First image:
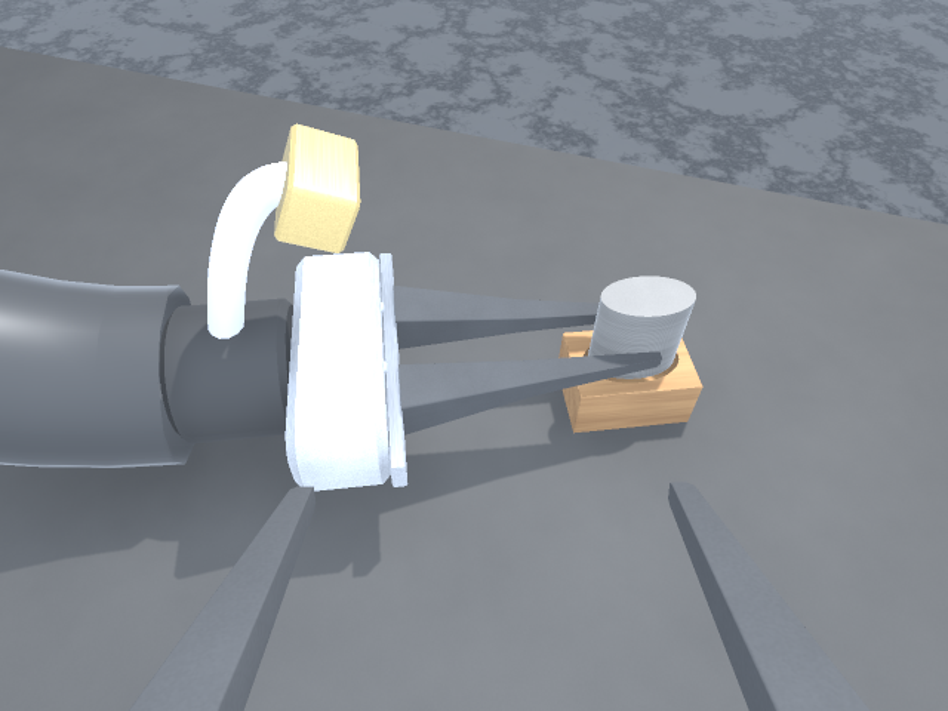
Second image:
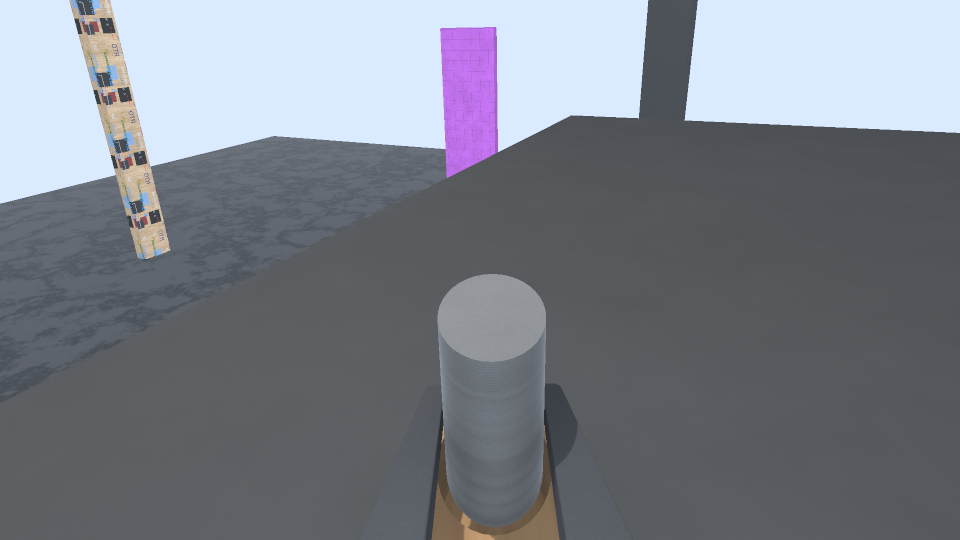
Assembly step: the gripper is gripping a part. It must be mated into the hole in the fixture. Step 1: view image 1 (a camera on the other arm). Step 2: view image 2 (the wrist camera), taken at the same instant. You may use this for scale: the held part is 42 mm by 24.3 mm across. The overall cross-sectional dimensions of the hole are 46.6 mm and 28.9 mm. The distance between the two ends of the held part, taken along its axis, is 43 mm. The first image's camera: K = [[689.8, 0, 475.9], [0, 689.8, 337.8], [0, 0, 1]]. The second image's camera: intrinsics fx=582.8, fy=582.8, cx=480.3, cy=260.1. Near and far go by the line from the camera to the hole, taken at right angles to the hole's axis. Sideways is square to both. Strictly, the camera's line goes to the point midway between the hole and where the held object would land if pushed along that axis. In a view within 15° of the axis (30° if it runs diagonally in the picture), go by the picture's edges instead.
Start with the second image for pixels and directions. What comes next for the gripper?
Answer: It's lined up and straight, so push it straight in.
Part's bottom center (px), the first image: (630, 358)
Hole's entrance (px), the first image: (630, 358)
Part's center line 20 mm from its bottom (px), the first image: (638, 330)
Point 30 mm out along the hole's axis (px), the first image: (643, 315)
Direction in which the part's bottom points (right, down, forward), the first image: [-0.02, 0.66, 0.75]
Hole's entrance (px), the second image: (493, 460)
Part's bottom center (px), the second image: (494, 460)
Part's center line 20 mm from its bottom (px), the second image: (493, 394)
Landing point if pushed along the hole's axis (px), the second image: (494, 461)
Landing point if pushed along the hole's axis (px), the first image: (630, 358)
